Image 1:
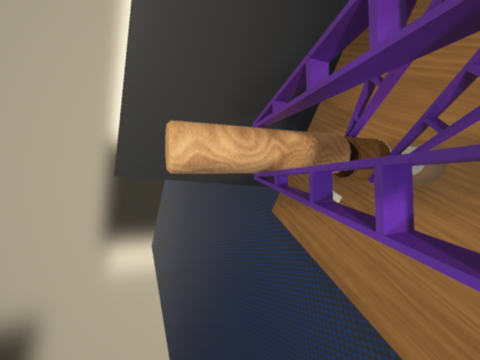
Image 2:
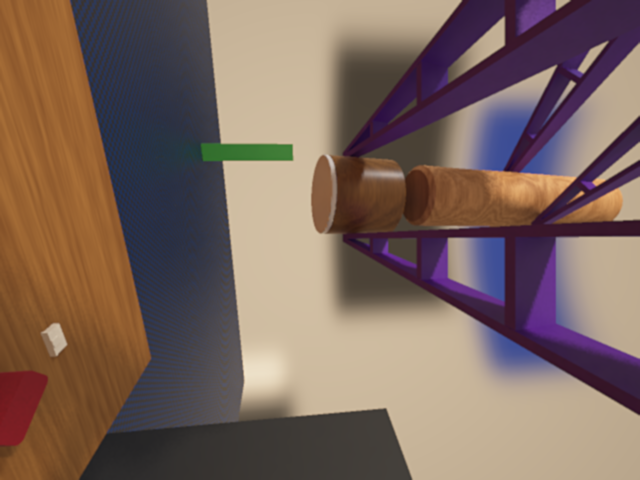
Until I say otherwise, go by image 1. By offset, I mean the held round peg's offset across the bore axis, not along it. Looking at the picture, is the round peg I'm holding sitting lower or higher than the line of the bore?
higher

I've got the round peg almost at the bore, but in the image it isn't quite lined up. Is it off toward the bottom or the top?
top

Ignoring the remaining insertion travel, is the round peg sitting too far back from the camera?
No.

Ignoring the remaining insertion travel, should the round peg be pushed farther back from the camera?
Yes.
